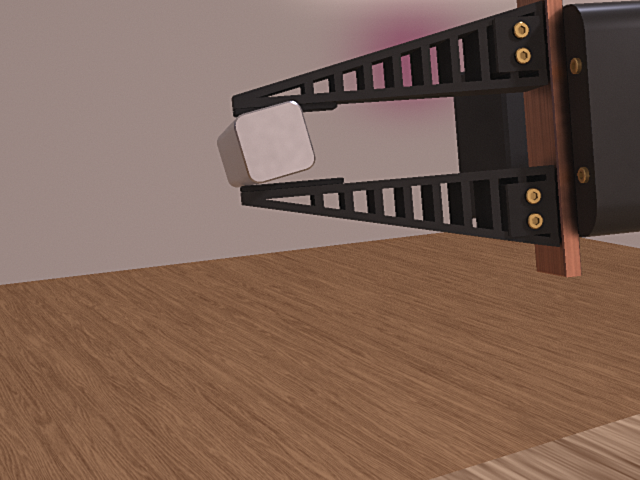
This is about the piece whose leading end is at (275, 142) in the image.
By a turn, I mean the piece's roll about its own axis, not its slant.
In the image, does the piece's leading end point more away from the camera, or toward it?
toward
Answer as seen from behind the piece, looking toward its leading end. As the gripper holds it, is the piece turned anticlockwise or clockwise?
clockwise
